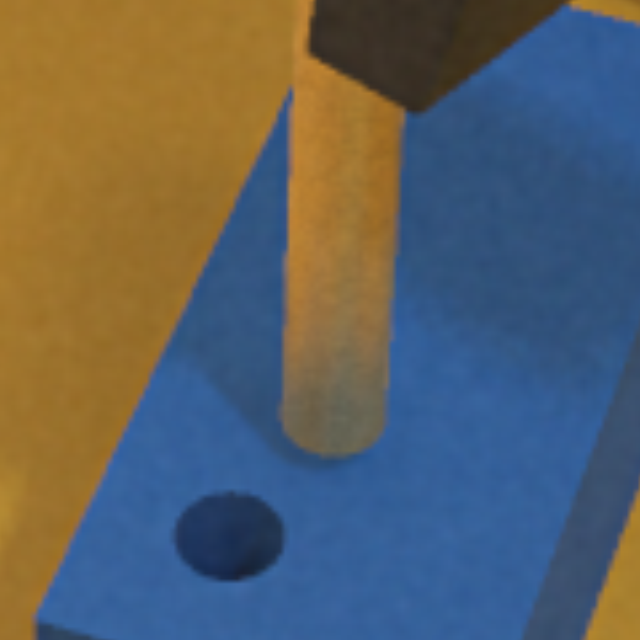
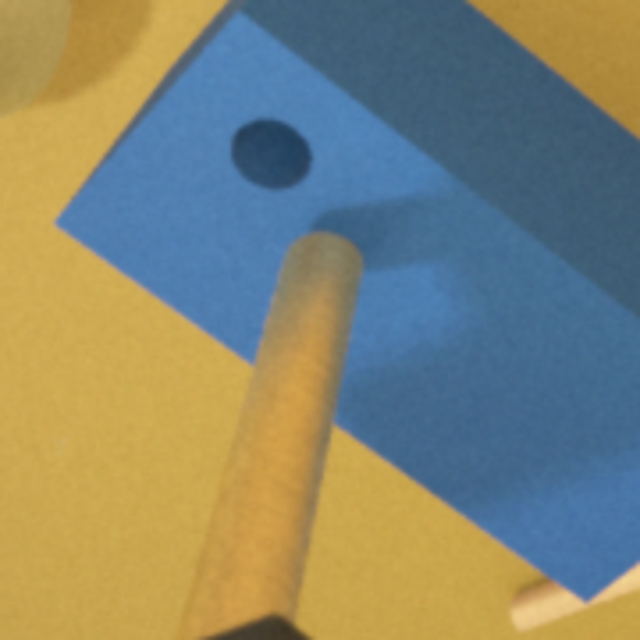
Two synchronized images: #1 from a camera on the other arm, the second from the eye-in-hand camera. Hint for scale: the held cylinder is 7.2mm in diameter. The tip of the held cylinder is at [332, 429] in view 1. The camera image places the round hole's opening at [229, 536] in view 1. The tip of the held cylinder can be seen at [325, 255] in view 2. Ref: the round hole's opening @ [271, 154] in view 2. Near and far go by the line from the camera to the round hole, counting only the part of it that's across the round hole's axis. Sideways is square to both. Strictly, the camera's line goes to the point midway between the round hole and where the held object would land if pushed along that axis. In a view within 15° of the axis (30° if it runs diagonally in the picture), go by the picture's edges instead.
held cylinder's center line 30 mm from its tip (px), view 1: [349, 92]
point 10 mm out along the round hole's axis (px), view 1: [229, 442]
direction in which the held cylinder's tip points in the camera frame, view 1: [-0.04, 0.75, 0.66]
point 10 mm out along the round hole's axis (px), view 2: [233, 227]
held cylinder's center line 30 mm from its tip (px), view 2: [249, 577]
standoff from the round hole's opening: 1.6 mm
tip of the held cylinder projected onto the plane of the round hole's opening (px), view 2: [330, 244]
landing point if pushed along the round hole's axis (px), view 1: [332, 443]
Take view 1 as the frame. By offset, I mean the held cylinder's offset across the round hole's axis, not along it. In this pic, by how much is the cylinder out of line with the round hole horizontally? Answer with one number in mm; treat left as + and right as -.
-6.9 mm
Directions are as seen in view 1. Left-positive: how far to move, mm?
6.9 mm
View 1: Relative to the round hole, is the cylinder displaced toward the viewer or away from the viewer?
Away from the viewer
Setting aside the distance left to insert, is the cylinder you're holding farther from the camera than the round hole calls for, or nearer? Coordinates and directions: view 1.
Farther
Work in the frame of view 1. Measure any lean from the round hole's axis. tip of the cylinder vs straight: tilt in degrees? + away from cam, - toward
-6°
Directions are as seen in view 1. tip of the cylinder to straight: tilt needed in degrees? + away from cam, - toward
+6°
